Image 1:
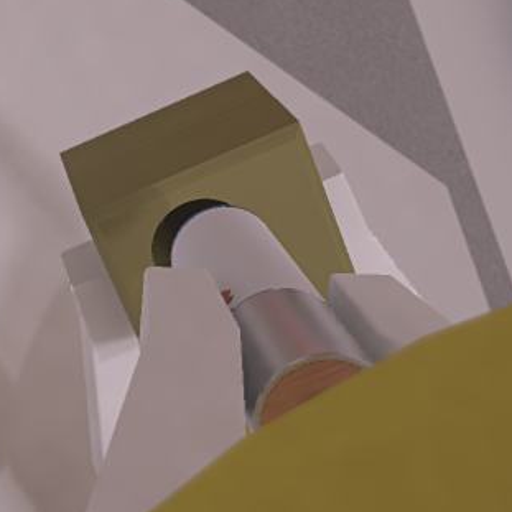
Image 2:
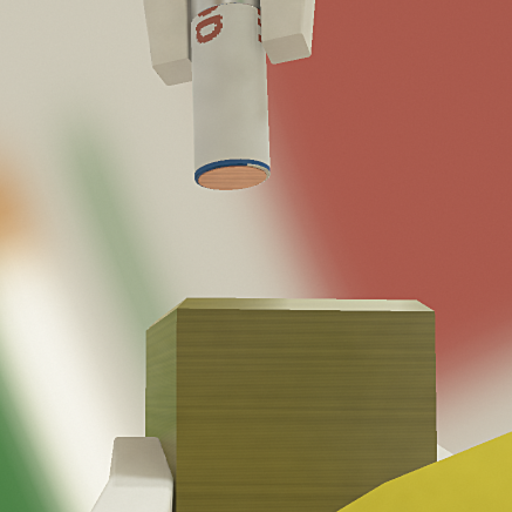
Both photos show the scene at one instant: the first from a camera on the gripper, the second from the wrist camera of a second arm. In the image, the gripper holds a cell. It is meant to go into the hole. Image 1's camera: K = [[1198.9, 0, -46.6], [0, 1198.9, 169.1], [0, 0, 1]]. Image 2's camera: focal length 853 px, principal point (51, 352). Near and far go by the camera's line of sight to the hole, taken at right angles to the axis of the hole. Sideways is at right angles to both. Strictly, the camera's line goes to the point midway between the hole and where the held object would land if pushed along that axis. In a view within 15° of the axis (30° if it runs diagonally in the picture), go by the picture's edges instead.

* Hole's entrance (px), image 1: (201, 245)
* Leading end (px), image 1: (221, 253)
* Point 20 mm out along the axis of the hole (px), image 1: (232, 299)
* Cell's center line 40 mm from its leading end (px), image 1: (298, 377)
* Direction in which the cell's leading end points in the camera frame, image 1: [0.01, -0.26, 0.96]
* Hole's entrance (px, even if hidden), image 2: (243, 315)
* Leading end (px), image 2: (232, 179)
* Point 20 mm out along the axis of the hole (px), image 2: (243, 203)
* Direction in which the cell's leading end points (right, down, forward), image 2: [0.00, 0.99, -0.15]
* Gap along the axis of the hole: 27.4 mm
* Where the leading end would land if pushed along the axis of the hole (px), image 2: (232, 321)
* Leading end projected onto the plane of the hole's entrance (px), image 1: (179, 184)
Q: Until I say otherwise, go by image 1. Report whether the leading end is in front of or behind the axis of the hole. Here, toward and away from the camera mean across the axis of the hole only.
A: In front
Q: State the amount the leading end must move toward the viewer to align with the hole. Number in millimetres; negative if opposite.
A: -11.4
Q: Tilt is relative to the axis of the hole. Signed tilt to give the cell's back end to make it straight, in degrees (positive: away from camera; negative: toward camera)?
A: +5°
